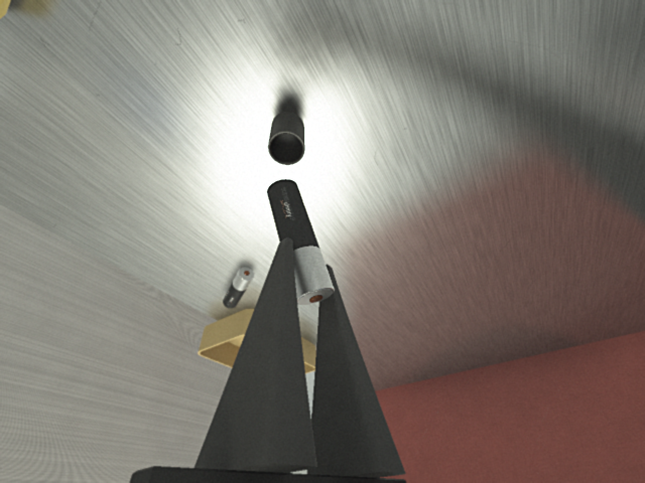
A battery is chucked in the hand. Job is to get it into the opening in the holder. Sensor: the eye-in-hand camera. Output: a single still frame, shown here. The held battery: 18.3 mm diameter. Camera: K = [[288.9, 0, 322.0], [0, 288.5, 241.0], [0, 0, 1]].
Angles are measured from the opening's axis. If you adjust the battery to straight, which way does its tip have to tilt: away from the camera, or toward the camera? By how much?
Away from the camera, 12 degrees
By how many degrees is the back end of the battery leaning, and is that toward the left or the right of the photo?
17°, toward the right.
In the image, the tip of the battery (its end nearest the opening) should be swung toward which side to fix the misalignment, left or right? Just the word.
right
